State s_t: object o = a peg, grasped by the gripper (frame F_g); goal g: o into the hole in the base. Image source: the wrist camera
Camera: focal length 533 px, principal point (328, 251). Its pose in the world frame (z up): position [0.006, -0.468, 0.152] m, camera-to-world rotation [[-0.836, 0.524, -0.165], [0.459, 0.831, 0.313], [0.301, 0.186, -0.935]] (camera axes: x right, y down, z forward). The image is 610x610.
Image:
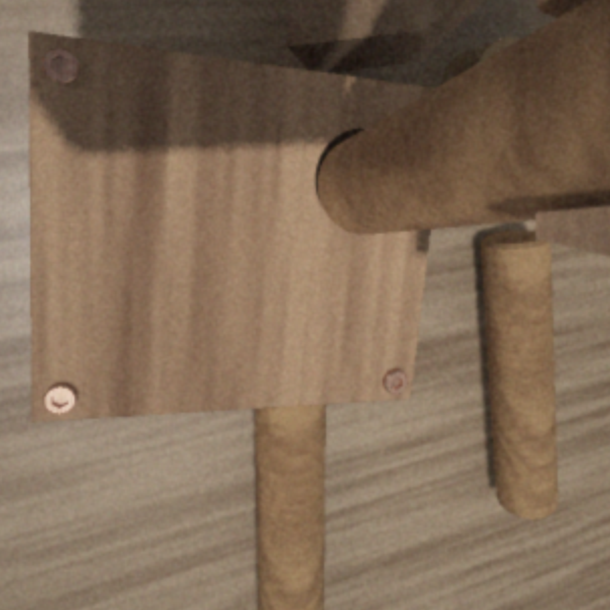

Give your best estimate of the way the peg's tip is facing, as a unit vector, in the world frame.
[0.11, 0.15, -0.98]
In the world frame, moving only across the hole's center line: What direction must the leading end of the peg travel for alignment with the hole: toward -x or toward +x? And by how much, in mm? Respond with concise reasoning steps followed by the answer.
Move toward the bottom of the picture ≈ -2.0 mm, along [0.64, 0.77, 0.00]
Move further from the camera ≈ 0.4 mm, along [-0.77, 0.64, 0.00]
x: -2.0 × 0.64 + 0.4 × -0.77 = -1.6 mm
Final answer: 1.6 mm -x
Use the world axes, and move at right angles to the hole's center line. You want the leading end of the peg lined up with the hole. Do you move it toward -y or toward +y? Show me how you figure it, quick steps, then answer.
Move toward the bottom of the picture ≈ -2.0 mm, along [0.64, 0.77, 0.00]
Move further from the camera ≈ 0.4 mm, along [-0.77, 0.64, 0.00]
y: -2.0 × 0.77 + 0.4 × 0.64 = -1.3 mm
Final answer: -y
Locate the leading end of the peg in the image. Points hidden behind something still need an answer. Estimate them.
(361, 187)
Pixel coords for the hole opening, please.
(361, 178)
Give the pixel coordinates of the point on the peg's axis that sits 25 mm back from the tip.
(415, 170)
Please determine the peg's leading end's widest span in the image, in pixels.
83
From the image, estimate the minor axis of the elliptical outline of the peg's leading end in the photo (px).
76
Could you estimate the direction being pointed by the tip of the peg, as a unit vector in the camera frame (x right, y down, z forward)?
[-0.32, 0.00, 0.95]
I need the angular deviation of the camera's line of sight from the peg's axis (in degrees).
23
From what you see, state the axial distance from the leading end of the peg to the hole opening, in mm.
1.9
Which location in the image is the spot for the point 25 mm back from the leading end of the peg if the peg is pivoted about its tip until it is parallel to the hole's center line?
(412, 197)
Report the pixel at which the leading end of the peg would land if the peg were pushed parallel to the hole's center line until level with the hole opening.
(358, 186)
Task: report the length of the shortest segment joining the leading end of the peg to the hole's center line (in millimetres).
2.0
